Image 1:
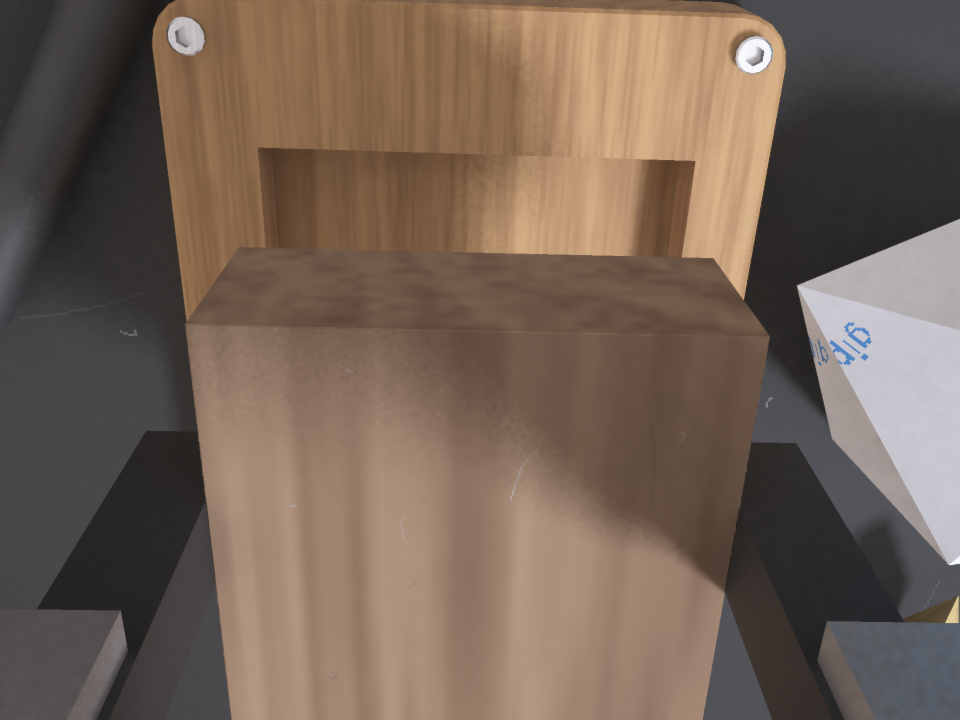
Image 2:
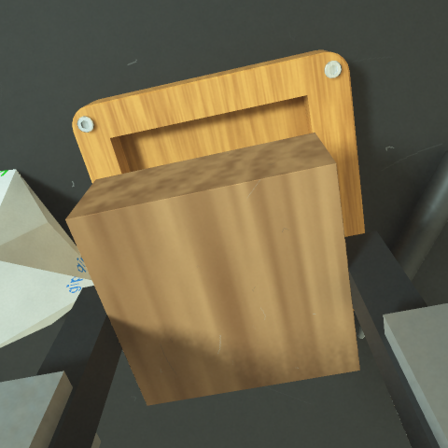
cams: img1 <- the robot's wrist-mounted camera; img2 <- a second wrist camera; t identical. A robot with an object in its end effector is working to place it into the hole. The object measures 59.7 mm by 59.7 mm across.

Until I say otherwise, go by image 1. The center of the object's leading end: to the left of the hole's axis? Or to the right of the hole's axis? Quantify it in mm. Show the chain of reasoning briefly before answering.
Leading end at [471, 455], hole at [471, 349]
Gap along the axis ≈ 32.8 mm
Pushed straight in, it lands at [471, 349]
Its miss has a component of 0.0 px right
Scale that way ≈ 5.85 px/mm
Offset = 0.0 / 5.85 = 0.0 mm
Answer: 0.0 mm

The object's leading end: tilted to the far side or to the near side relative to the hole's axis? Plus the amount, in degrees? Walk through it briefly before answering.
Leading end at [471, 455]
20 mm back along its center line: [472, 542]
If it were straight, that would be at [471, 547]
The difference has a component of 5.2 px to the near side
At about 6.59 px/mm, that's 5.2 / 6.59 = 0.8 mm
Its tail end leans asin(0.8 / 20) = 2° that way, so its leading end points to the far side
Answer: far side, 2 deg

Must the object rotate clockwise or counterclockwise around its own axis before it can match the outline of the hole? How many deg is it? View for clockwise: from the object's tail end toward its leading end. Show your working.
Across its leading end, its midline runs from [257, 451] to [684, 459]
Matched to the hole, that would run from [257, 451] to [684, 460]
So it's rolled about 0°
Answer: 0 deg

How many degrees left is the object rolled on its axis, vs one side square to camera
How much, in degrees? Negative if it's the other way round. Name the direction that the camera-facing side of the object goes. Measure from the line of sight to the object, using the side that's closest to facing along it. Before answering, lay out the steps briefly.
Across its leading end, its midline runs from [257, 451] to [684, 459]
Square to the camera, that would run from [257, 457] to [685, 454]
So it's rolled about 2° right
Answer: -2

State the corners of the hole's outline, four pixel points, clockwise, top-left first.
[257, 147], [695, 160], [645, 513], [285, 505]

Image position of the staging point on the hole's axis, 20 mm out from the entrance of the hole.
[471, 409]

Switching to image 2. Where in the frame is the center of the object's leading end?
[227, 251]

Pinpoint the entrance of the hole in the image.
[228, 208]

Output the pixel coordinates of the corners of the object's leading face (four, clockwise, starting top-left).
[95, 179], [314, 132], [339, 312], [159, 344]

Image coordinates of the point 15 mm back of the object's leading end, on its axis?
[227, 280]

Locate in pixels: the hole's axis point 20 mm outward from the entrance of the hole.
[227, 232]

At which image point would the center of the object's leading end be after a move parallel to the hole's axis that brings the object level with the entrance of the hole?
[228, 208]
